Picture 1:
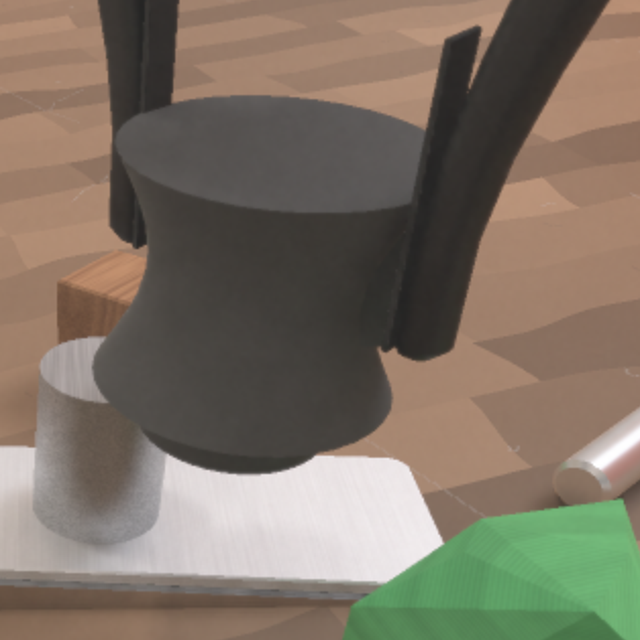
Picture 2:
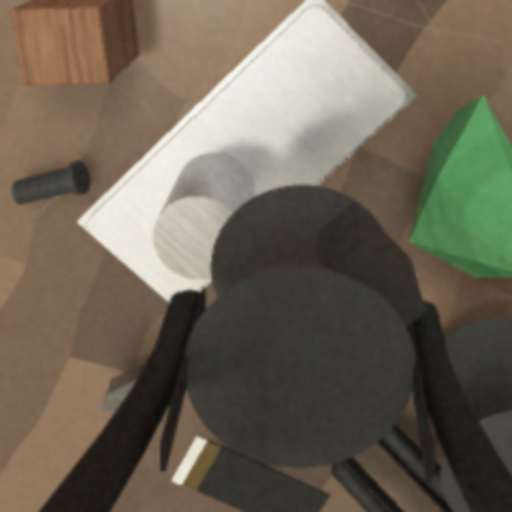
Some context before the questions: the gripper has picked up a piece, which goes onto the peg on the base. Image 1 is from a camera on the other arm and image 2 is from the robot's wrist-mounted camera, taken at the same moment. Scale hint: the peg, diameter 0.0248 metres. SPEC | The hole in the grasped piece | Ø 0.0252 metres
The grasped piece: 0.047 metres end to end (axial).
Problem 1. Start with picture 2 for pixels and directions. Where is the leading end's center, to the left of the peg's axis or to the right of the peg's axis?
right
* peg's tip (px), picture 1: (108, 368)
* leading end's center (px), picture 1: (229, 423)
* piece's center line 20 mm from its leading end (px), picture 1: (250, 315)
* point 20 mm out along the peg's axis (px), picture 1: (117, 267)
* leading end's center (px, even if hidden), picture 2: (302, 250)
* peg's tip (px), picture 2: (198, 239)
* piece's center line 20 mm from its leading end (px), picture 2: (301, 294)
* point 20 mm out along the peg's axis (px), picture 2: (183, 280)
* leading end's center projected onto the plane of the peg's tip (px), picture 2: (302, 246)
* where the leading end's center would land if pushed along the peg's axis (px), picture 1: (228, 433)
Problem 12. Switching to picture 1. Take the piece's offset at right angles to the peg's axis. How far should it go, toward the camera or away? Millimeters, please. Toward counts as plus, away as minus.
-18.3 mm
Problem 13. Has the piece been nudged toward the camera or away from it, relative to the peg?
Toward it
